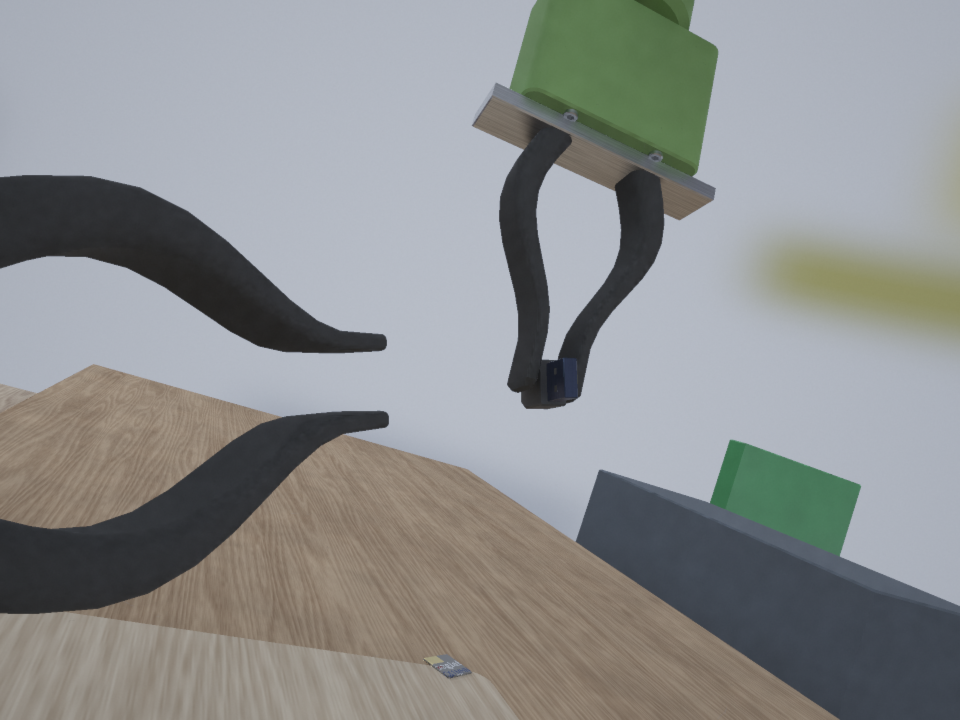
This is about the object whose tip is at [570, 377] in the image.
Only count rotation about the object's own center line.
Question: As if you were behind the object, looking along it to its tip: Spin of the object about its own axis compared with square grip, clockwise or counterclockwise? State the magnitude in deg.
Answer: clockwise, 16.3°
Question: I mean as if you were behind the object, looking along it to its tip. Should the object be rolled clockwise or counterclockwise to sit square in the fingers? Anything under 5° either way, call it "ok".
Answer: counterclockwise
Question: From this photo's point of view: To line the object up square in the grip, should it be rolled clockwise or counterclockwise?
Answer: clockwise
